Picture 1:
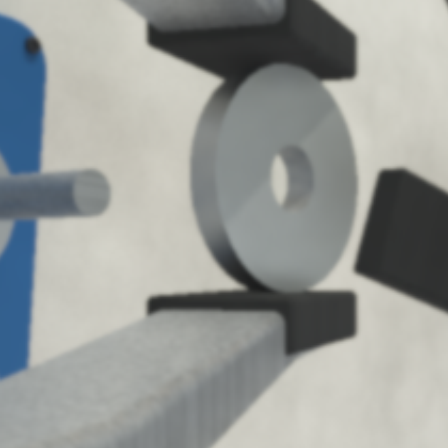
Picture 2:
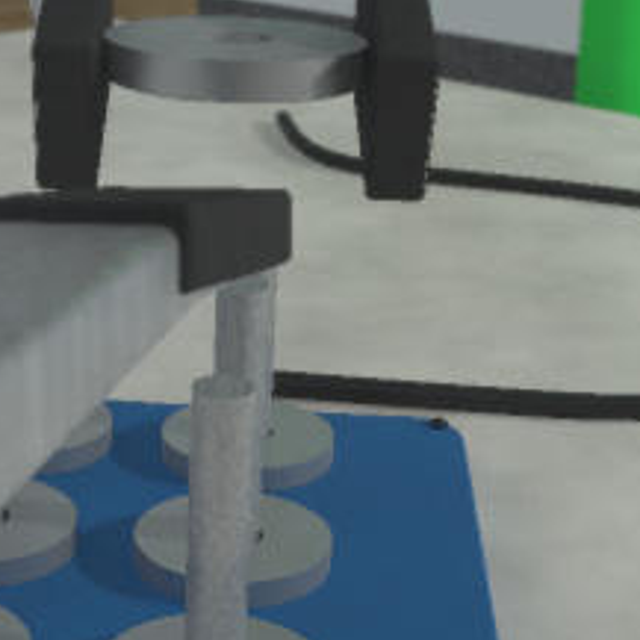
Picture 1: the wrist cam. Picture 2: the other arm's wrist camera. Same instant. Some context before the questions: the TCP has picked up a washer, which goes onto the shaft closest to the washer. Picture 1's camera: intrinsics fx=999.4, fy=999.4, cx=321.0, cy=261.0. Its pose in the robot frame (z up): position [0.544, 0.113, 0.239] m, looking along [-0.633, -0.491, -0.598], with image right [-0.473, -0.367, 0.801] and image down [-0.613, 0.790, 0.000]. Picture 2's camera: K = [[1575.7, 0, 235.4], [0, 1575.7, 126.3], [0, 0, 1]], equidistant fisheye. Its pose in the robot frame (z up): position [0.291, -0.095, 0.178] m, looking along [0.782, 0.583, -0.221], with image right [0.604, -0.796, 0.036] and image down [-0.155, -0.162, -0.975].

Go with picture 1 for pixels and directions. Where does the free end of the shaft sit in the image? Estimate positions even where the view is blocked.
[92, 192]
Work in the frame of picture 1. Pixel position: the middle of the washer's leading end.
[266, 180]
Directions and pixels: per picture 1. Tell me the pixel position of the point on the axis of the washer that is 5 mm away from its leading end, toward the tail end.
[291, 179]
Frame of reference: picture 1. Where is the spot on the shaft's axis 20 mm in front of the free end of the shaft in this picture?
[169, 187]
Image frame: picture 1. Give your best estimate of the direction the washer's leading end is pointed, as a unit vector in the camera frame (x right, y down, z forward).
[-0.80, 0.00, 0.60]
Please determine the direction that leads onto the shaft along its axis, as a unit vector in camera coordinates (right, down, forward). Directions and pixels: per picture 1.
[-0.80, 0.00, 0.60]
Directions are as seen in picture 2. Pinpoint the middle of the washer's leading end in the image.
[234, 76]
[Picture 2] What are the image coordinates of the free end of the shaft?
[223, 386]
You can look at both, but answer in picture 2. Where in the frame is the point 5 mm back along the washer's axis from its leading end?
[235, 39]
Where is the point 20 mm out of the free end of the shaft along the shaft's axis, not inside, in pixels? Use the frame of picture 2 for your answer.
[228, 250]
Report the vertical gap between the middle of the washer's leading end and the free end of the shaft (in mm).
44
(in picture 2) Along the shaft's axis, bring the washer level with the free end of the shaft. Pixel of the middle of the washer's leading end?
[223, 381]
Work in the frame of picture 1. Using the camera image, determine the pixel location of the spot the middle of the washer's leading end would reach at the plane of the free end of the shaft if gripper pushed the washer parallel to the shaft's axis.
[83, 192]
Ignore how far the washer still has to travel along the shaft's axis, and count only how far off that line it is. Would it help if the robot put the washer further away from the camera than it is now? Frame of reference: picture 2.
No
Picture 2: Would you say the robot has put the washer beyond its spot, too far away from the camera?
Yes
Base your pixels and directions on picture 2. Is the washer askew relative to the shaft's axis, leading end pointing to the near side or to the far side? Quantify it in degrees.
0 degrees
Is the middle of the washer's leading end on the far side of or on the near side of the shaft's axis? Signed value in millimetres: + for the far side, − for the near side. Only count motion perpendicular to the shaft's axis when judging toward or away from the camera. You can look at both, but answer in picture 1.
-2
